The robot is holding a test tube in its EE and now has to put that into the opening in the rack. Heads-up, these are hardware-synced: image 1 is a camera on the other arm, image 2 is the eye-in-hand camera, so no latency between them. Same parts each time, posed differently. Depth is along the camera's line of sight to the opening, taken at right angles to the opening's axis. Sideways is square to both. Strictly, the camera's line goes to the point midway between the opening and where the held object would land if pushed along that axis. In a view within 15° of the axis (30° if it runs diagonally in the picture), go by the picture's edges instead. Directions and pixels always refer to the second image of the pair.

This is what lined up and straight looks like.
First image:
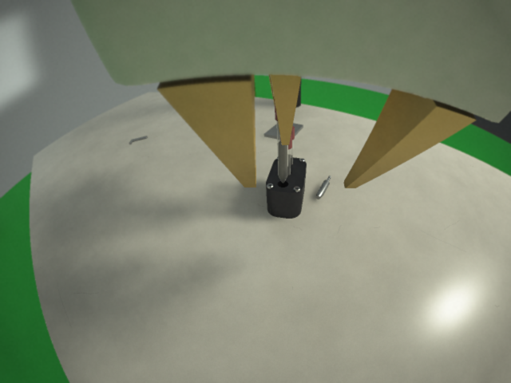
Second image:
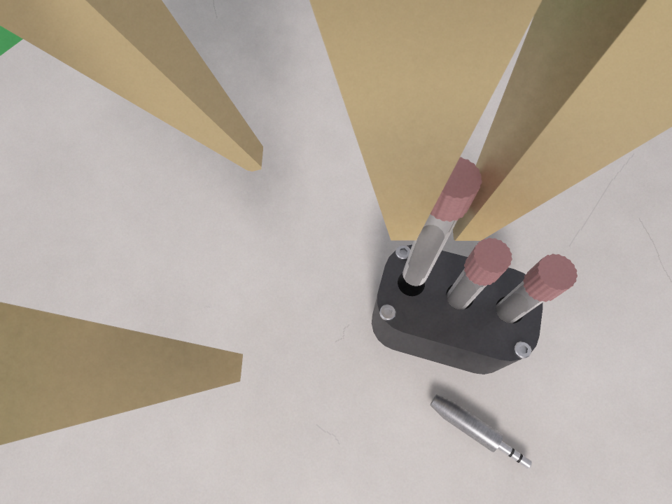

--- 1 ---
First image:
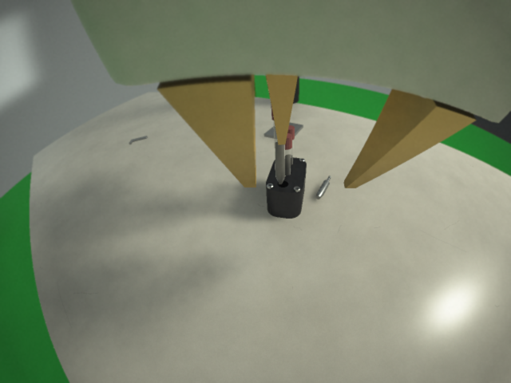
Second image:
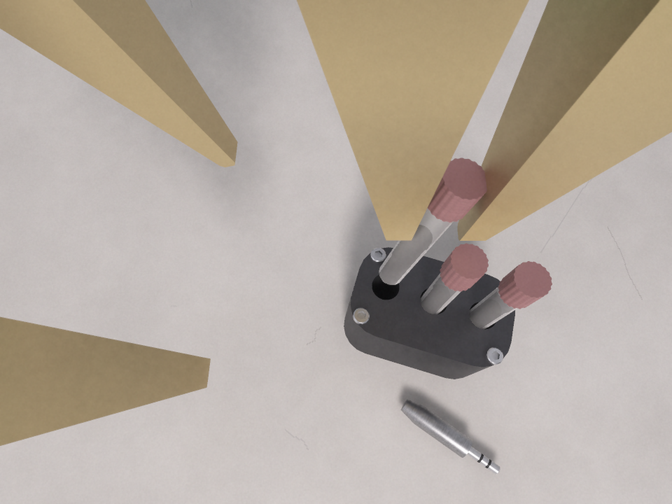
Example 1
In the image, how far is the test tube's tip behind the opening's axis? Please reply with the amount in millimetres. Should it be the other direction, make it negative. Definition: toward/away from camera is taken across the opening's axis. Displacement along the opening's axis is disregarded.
2.1
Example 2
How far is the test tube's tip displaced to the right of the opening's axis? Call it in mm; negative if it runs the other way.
-1.1
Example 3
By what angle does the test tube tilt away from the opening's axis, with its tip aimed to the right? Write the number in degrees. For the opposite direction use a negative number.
-5.0
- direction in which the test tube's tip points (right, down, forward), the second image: [-0.15, 0.38, 0.91]
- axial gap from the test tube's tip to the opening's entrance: 0.5 mm

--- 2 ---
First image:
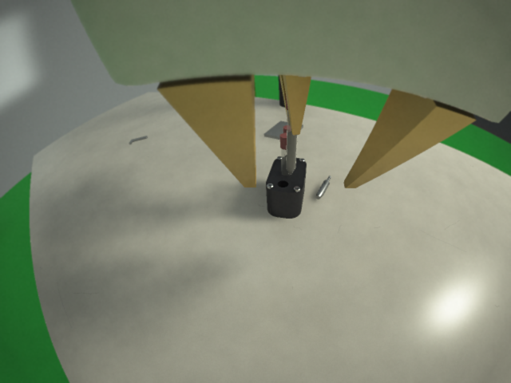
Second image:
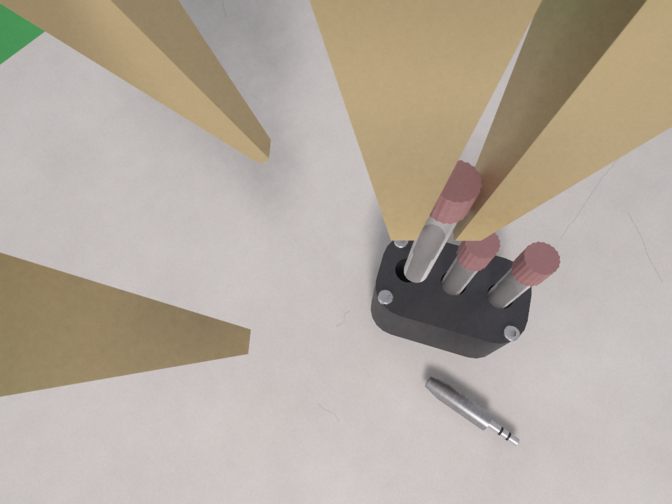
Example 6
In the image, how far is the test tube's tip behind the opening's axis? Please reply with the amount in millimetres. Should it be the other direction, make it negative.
-6.1
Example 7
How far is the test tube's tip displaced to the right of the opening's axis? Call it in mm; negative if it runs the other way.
2.8
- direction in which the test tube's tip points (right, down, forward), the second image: [0.02, 0.36, 0.93]
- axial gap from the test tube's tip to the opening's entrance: 10.7 mm

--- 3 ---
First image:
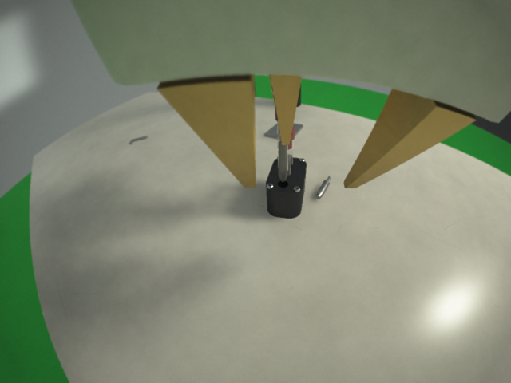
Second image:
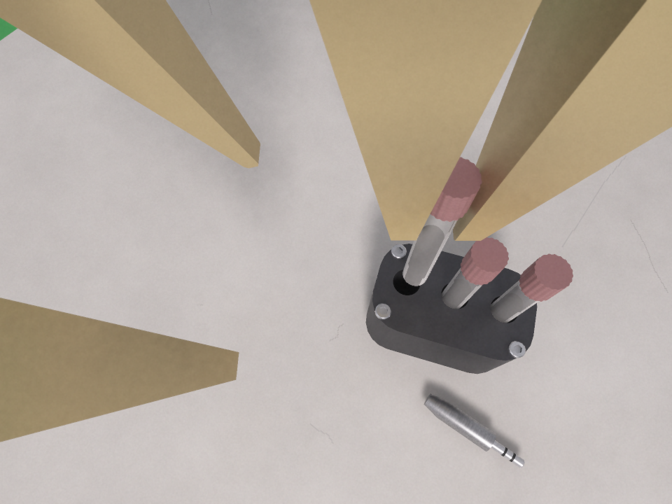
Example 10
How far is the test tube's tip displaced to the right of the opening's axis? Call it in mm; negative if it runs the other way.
1.7
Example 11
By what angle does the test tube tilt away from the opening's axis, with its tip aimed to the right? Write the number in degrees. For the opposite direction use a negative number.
1.2
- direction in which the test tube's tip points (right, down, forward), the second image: [0.02, 0.39, 0.92]
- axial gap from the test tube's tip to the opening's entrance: 1.9 mm

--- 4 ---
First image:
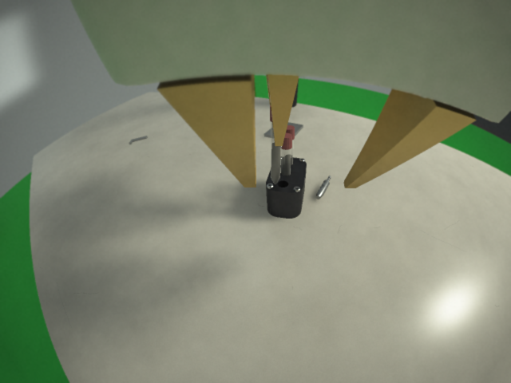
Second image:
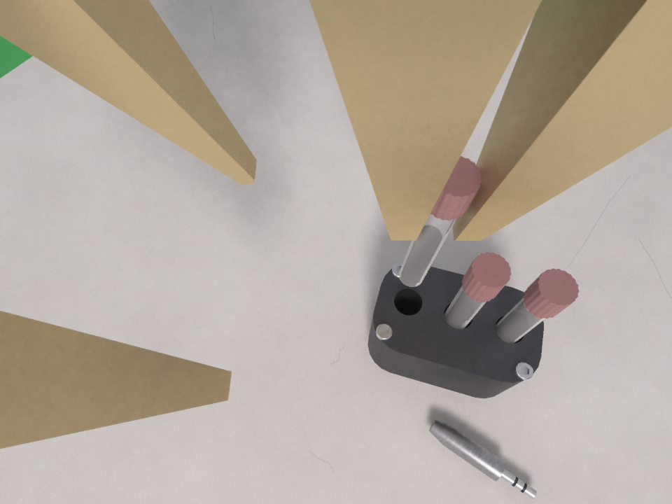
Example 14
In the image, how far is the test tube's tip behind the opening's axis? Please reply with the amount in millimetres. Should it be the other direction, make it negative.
6.9
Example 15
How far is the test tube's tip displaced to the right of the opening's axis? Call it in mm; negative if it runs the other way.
-2.6
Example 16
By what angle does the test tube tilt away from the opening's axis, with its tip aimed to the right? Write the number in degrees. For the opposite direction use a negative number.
-2.2
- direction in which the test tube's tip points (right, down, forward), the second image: [-0.01, 0.40, 0.92]
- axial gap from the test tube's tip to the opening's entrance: 0.8 mm
